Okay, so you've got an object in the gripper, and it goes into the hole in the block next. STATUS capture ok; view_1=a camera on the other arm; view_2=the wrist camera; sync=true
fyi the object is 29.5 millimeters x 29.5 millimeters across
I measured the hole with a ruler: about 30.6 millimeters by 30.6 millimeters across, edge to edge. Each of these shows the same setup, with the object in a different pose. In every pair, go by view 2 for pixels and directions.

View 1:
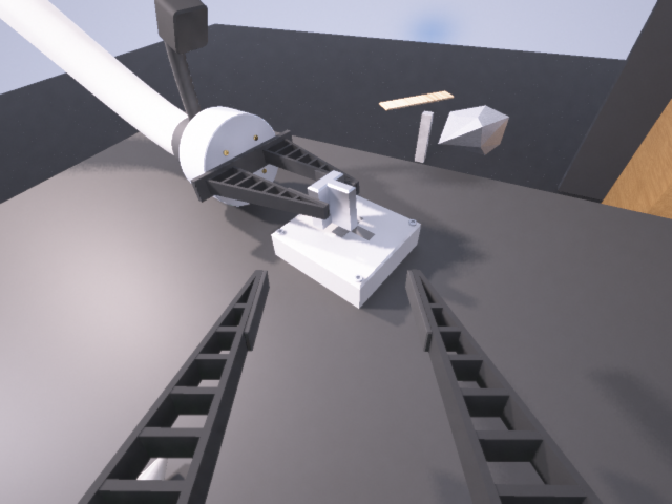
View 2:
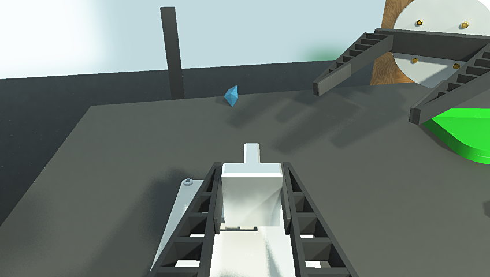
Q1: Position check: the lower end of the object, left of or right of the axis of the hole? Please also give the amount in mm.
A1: right, 12 mm
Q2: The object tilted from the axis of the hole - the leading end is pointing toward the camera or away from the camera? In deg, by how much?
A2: away, 4°
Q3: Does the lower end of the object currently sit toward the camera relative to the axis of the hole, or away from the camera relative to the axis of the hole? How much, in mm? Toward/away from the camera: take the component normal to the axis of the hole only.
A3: toward, 9 mm
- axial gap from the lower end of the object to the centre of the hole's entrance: 11 mm

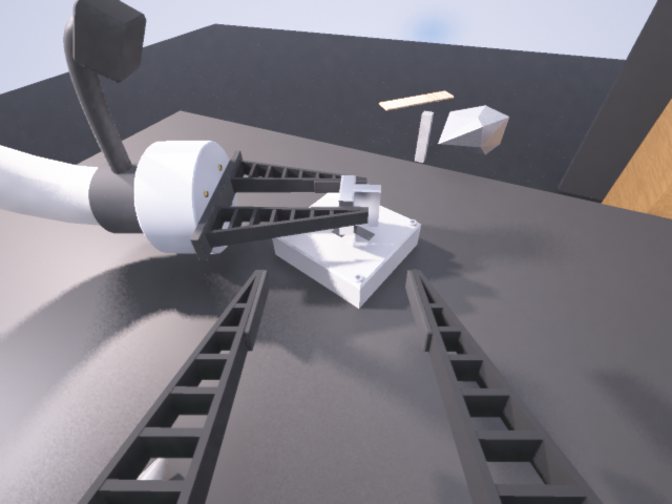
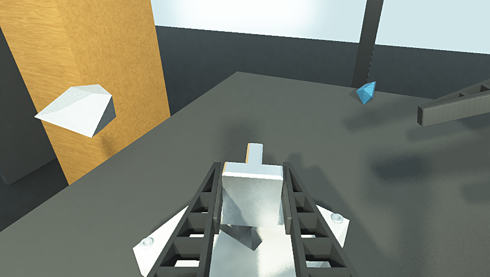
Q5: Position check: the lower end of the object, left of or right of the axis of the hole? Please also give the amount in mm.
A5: right, 2 mm
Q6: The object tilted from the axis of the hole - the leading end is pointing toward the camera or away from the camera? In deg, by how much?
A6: away, 1°
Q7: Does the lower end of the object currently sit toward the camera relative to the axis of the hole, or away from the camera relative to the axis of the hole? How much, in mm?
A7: away, 2 mm
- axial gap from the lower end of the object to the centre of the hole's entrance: 8 mm
